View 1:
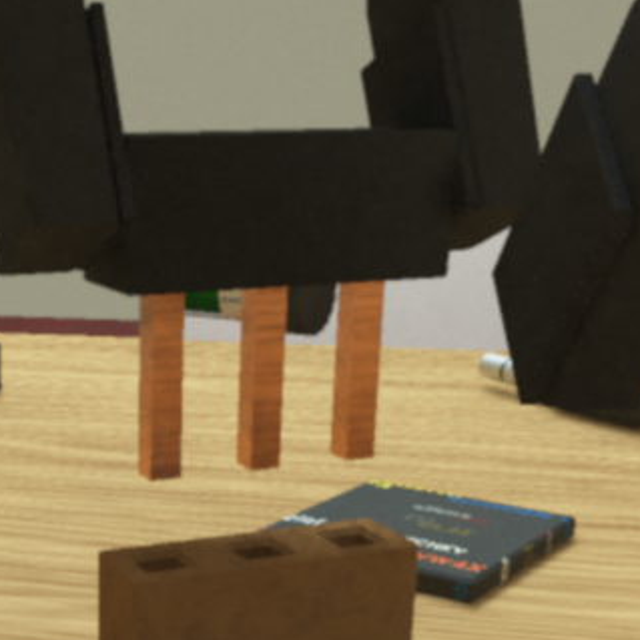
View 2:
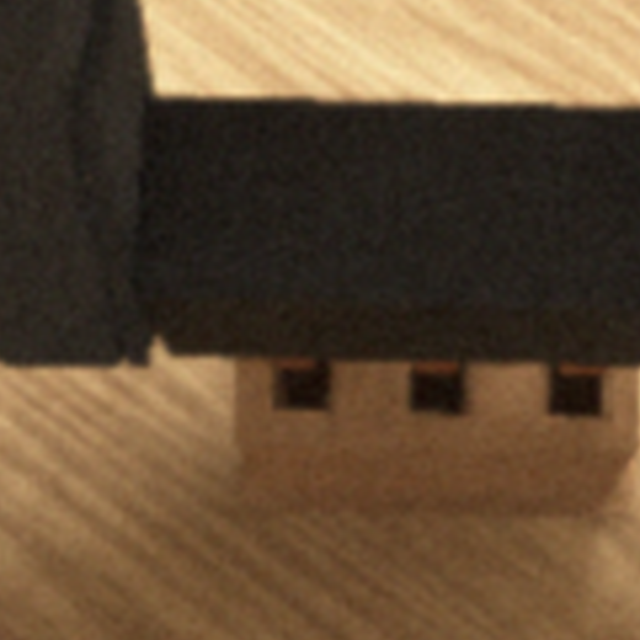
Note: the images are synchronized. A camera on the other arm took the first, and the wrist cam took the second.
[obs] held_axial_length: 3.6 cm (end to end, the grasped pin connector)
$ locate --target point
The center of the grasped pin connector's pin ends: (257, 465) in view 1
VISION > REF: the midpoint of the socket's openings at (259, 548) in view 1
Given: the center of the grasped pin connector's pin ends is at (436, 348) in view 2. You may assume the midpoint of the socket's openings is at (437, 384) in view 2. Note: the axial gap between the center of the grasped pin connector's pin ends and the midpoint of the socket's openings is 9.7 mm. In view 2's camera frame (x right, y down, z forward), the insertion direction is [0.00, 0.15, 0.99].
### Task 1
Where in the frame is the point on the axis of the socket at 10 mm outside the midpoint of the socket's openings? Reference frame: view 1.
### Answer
(261, 463)

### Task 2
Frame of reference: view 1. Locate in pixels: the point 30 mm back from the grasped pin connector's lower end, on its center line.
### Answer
(268, 191)

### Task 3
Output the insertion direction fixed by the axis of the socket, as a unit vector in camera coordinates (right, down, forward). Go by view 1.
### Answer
[0.01, 0.96, 0.30]

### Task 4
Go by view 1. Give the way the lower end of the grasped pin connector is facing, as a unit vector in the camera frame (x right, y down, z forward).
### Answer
[0.01, 0.95, 0.30]

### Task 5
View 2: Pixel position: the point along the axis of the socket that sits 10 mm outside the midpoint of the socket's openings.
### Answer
(438, 355)

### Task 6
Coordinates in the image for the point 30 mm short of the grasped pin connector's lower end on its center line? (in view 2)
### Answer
(439, 231)

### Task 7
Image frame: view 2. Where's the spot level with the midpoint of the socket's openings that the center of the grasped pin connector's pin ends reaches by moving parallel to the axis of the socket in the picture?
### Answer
(435, 377)

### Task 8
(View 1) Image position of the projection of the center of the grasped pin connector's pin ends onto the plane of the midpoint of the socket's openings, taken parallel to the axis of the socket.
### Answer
(255, 546)

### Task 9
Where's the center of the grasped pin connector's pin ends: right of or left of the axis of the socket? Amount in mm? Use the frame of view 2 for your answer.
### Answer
0 mm

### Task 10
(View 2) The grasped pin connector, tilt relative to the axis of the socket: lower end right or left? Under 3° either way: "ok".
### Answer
ok

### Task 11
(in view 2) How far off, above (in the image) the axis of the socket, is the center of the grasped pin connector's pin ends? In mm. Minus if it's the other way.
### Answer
1
